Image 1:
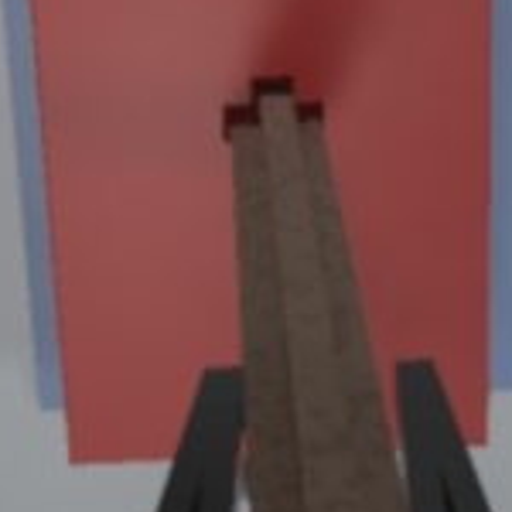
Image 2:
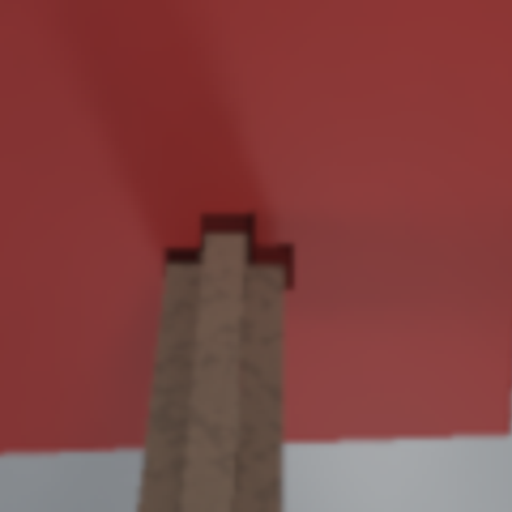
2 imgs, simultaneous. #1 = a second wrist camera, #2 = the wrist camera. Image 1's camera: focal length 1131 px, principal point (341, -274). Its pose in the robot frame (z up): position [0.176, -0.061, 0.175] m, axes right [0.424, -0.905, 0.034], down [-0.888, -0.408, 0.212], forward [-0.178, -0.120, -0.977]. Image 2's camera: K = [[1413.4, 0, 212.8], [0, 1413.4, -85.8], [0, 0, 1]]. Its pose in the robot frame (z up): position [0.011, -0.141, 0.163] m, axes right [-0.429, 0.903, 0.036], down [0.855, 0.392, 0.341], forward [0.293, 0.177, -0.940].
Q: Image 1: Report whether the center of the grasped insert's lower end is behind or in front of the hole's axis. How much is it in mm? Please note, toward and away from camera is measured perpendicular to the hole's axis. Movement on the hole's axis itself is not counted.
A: 0.6 mm behind
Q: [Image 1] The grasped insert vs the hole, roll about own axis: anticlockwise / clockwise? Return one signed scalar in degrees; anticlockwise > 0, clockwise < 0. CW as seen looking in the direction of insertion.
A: 0
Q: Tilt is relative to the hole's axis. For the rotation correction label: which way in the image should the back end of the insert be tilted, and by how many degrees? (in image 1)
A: Left, 5°
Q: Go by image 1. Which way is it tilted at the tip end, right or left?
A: left
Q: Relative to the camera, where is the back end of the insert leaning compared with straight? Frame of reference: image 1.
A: Toward the camera
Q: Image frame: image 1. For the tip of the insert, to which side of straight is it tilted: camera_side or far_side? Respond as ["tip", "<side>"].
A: ["tip", "far_side"]
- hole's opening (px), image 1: (273, 122)
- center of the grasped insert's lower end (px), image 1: (276, 139)
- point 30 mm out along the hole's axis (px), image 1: (266, 261)
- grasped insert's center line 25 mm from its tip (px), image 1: (289, 236)
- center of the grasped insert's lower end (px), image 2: (225, 281)
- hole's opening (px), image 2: (229, 269)
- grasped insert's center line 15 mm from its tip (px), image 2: (219, 380)
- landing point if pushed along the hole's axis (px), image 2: (224, 264)
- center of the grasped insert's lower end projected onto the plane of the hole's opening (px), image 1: (277, 126)
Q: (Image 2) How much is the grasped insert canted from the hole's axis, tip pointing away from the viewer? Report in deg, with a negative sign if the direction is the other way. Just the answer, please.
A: -5
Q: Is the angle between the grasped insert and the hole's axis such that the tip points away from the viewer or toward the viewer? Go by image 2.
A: toward
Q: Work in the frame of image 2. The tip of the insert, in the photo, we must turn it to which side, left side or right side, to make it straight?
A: left
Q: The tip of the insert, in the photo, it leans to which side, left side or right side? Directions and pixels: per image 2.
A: right
